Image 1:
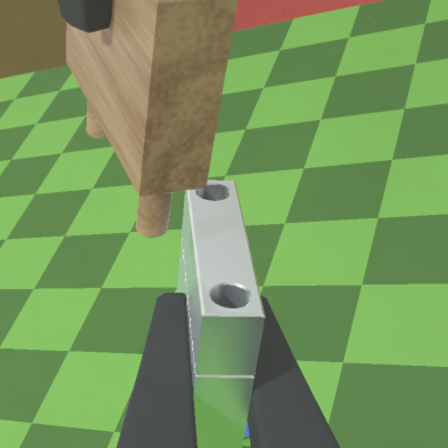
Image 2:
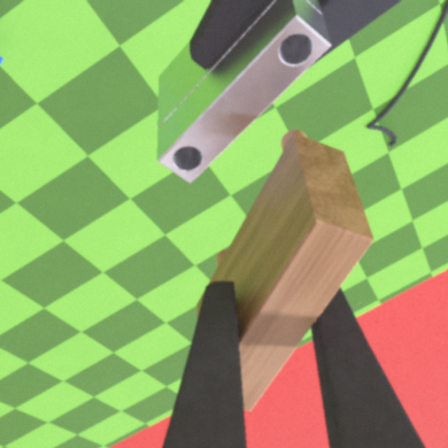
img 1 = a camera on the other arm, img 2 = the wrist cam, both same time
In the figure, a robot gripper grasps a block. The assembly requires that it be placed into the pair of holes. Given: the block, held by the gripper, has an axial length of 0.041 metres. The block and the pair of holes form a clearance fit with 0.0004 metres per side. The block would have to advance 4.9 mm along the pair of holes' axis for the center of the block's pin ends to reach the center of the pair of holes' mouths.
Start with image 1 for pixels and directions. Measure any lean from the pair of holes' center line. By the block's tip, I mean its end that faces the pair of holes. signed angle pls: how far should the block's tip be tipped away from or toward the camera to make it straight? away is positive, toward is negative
-4°

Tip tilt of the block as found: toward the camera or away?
As found, the tip is tilted 4° away from the camera.

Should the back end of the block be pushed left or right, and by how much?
Left, 3°

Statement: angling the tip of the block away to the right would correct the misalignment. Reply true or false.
true

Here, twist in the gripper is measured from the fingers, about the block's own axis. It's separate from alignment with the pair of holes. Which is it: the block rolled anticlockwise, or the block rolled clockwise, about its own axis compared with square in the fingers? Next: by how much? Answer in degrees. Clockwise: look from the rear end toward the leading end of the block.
clockwise, 23°

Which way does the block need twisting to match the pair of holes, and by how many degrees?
Clockwise, 17°

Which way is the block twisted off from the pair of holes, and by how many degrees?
Counterclockwise, 17°

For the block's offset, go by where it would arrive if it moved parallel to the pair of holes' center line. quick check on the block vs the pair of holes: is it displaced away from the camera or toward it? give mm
away from the camera, 11 mm

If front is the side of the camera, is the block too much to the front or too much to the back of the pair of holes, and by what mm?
Too much to the back, 11 mm.
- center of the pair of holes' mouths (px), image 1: (220, 238)
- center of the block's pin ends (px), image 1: (123, 178)
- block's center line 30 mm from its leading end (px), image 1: (136, 14)
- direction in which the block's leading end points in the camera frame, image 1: [-0.03, 0.71, 0.70]
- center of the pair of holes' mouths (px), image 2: (238, 108)
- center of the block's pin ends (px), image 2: (258, 201)
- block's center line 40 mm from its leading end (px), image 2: (278, 323)
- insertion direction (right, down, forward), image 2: [0.03, -0.74, 0.67]
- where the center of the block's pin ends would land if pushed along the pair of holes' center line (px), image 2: (256, 187)
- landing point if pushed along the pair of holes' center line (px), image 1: (123, 201)

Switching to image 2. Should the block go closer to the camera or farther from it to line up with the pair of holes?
Closer

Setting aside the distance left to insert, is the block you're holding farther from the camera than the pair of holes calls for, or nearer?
Farther
